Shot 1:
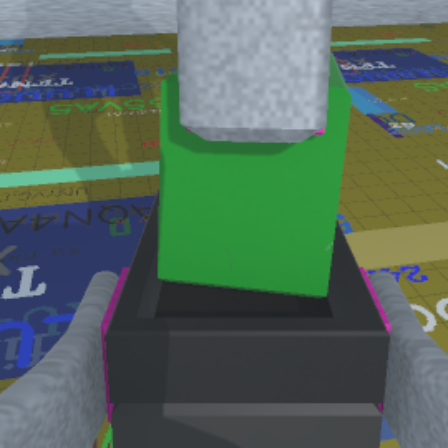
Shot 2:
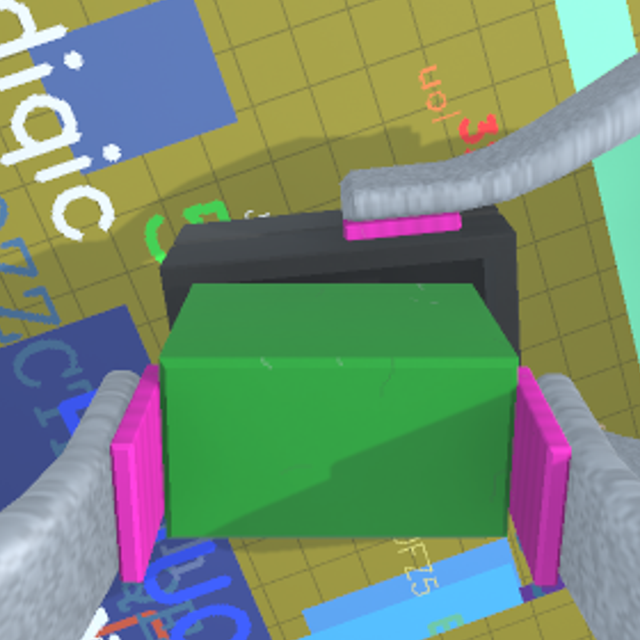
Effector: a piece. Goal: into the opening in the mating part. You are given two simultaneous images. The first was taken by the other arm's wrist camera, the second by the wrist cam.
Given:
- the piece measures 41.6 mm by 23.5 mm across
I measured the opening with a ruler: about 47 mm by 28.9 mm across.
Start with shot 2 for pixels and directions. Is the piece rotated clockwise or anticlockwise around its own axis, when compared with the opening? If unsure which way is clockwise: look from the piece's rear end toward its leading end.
Clockwise
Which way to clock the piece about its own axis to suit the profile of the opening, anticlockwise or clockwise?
Anticlockwise
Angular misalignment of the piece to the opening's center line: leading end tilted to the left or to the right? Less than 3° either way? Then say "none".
none
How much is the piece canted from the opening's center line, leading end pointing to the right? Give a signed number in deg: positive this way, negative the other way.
-1
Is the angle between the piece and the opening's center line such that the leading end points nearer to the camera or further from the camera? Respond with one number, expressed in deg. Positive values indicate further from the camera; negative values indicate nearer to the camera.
3
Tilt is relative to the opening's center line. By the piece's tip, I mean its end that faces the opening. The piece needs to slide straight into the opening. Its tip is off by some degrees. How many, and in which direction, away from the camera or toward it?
3 degrees, away from the camera.
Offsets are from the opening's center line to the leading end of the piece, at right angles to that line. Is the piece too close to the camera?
Yes.
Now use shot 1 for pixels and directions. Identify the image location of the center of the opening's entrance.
(243, 241)
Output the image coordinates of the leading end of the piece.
(252, 230)
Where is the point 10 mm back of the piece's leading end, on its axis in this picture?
(256, 175)
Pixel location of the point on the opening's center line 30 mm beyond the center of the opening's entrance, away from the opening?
(244, 63)
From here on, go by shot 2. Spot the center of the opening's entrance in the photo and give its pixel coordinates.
(347, 358)
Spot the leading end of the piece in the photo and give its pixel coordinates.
(332, 354)
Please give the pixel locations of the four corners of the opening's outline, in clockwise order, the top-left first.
(184, 287), (494, 257), (502, 427), (211, 452)
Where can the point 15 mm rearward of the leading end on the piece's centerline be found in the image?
(334, 398)
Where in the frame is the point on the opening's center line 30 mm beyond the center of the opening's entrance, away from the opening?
(354, 475)
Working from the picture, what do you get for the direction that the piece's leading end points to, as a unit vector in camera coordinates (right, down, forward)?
[-0.01, -0.22, 0.98]
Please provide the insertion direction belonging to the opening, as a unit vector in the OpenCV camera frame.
[0.01, -0.27, 0.96]
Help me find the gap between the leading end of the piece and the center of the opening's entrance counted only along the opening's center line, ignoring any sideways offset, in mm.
1
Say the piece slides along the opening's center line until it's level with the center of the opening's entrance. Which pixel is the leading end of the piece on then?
(331, 350)
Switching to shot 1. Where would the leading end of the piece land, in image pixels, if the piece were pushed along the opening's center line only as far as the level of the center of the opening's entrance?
(252, 236)
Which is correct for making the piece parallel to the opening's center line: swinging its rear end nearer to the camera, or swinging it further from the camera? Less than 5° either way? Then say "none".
none
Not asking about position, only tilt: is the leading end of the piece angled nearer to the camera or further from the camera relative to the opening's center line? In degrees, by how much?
1° further
